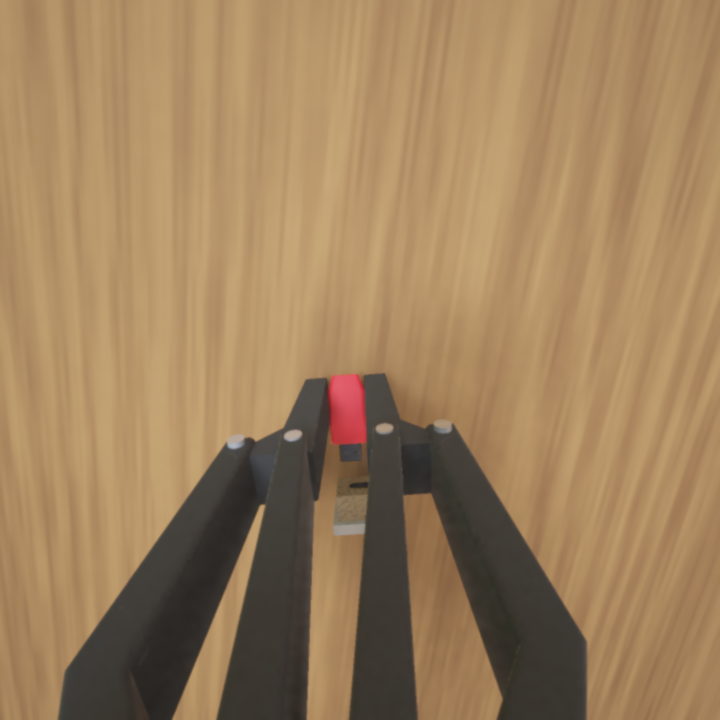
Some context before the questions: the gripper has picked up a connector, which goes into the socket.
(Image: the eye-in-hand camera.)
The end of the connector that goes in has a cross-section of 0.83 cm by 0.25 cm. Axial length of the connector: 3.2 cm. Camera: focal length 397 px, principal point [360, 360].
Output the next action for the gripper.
Swing the connector's tail end 12 degrees closer to the camera, pivoting on its tip. Shift the connector 3.2 mm right. Then guide it straight in.
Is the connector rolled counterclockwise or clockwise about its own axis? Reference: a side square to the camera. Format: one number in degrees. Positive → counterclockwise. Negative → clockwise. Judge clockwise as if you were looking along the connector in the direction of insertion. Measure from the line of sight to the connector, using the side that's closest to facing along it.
-3
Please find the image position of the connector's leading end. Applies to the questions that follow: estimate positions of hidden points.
[351, 460]
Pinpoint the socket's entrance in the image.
[361, 485]
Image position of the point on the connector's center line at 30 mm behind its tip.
[345, 380]
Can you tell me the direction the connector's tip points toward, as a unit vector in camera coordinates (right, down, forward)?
[0.07, 1.00, 0.03]
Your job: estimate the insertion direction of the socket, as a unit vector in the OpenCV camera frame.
[0.08, 0.97, 0.24]
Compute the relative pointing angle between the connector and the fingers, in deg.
107 degrees
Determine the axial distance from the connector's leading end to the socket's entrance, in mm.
10.5 mm
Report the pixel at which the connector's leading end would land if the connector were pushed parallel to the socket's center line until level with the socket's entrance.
[353, 485]
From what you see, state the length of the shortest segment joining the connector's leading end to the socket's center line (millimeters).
3.3 mm
